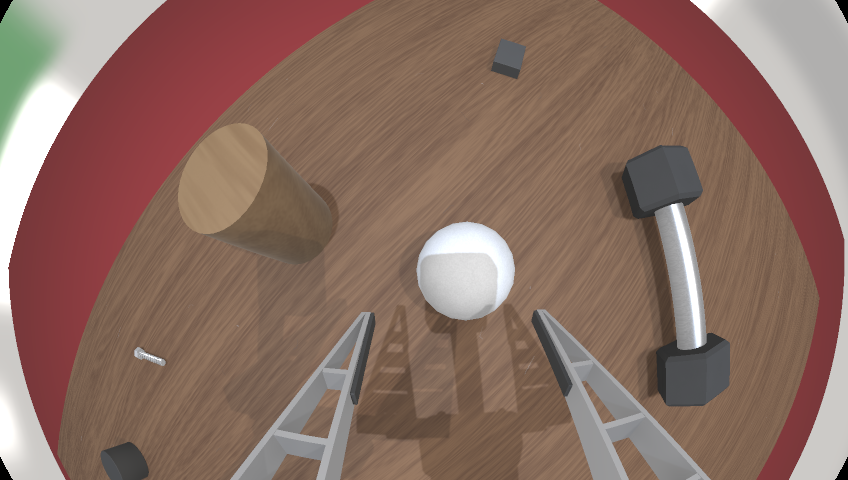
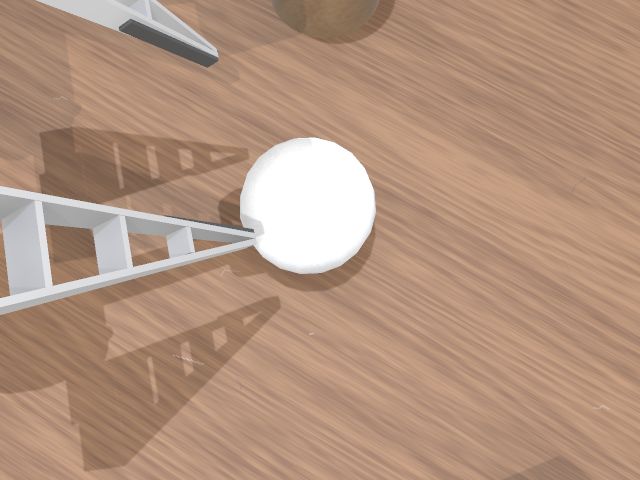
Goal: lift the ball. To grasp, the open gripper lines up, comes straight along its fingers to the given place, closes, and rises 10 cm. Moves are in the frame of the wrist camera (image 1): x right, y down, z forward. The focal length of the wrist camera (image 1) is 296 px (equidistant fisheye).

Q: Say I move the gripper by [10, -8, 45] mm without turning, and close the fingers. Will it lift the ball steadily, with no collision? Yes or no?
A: Yes

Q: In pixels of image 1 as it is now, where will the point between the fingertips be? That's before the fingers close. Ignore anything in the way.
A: [465, 279]

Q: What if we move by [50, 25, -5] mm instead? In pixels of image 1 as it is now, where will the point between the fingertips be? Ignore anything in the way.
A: [578, 373]

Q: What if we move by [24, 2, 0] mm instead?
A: [519, 321]

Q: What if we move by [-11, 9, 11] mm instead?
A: [425, 332]

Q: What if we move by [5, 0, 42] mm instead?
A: [457, 296]

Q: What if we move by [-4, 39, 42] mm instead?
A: [437, 367]

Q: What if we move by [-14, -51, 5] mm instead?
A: [415, 179]

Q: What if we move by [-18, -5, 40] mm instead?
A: [411, 286]

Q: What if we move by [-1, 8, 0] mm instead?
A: [451, 339]
